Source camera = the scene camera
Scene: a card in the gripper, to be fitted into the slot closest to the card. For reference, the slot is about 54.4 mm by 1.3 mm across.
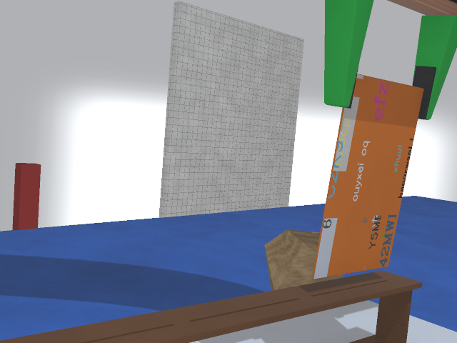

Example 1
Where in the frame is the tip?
(352, 272)

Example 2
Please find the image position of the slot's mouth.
(351, 287)

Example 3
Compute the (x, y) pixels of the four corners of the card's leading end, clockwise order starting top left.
(314, 278), (384, 266), (386, 267), (315, 279)

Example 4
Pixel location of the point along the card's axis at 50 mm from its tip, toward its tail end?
(373, 163)

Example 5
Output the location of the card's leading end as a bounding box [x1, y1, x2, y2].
[314, 266, 386, 279]

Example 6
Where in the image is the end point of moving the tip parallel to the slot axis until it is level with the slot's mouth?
(351, 286)

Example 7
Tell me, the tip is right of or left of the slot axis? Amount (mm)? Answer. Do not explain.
Left, 0.3 mm

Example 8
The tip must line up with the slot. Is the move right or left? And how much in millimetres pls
Right, 0.3 mm

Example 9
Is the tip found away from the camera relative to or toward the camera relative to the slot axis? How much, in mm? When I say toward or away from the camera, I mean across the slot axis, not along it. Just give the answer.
Away, 2.2 mm

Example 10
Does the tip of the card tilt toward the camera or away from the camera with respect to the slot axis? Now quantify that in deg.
Away, 2.7°

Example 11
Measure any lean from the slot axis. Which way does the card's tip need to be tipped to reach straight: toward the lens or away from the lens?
Toward the lens, by 2.7°.

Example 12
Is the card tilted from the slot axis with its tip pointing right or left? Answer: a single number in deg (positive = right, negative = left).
-4.4
